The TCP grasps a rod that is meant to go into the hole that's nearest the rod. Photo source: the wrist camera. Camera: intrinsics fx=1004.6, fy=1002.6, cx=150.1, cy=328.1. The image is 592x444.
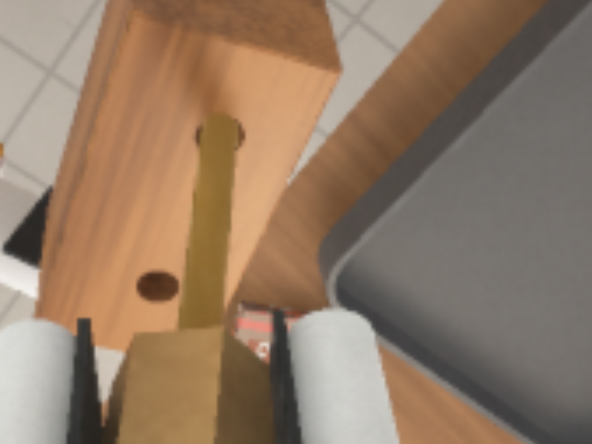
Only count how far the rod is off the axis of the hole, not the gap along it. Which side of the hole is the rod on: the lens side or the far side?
the lens side
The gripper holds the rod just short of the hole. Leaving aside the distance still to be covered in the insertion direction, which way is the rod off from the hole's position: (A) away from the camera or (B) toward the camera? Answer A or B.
B
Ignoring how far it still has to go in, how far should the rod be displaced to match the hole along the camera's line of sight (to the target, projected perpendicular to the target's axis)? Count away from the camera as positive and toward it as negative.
+2.4 mm
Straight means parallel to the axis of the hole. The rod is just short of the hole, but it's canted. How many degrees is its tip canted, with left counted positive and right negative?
-6°
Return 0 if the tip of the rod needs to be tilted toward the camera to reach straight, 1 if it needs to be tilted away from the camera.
1
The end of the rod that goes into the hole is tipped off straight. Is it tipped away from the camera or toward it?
toward
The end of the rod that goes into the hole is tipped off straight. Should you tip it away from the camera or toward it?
away
